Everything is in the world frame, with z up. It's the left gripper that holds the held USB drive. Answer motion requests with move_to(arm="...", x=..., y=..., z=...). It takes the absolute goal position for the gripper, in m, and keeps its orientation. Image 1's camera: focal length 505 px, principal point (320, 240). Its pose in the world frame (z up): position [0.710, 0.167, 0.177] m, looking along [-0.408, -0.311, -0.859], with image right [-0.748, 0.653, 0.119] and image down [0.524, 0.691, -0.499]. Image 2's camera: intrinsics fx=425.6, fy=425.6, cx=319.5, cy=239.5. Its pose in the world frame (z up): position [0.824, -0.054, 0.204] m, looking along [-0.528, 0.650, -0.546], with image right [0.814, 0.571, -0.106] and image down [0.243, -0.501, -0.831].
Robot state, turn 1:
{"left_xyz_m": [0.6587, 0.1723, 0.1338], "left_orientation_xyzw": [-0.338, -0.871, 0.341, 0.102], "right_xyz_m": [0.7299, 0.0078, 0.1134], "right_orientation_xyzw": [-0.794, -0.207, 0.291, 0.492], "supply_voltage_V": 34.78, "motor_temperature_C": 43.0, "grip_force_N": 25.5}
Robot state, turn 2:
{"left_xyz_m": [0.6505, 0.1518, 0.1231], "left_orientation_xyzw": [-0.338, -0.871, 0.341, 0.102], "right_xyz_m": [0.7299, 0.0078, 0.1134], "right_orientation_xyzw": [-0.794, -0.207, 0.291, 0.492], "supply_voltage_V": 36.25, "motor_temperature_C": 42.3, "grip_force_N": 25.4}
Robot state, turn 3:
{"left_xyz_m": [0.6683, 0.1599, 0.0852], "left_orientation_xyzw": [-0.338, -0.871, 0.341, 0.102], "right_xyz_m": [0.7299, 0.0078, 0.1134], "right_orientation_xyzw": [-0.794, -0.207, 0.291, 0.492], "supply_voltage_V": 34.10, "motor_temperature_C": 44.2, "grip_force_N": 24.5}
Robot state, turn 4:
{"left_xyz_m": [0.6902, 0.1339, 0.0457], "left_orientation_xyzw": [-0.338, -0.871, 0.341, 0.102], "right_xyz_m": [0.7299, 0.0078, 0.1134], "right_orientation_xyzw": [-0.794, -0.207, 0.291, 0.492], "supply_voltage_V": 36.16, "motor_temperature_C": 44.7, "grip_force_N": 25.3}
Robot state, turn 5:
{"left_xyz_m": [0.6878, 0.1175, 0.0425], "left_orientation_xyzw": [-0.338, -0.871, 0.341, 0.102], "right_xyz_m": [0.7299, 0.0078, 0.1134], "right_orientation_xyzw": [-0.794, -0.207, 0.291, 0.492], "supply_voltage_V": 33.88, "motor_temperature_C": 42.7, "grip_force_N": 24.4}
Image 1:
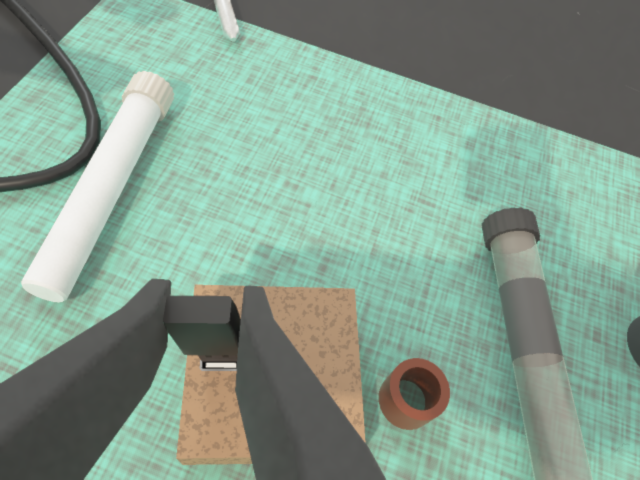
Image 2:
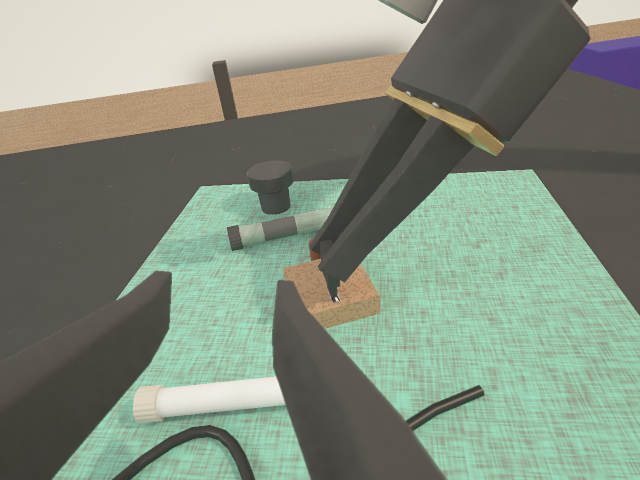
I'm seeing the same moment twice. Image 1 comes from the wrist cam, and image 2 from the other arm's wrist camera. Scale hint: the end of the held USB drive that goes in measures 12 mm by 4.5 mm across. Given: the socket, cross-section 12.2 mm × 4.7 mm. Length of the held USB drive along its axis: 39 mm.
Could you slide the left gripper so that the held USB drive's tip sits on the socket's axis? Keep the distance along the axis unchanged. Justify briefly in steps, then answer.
Now at [0.6878, 0.1175, 0.0425]
Move by [0.0006, 0.0008, 0.0000]
x: 0.6878 + 0.0006 = 0.6884
y: 0.1175 + 0.0008 = 0.1183
z: 0.0425 + 0.0000 = 0.0425
Final answer: move_to(arm="left", x=0.6884, y=0.1183, z=0.0425)
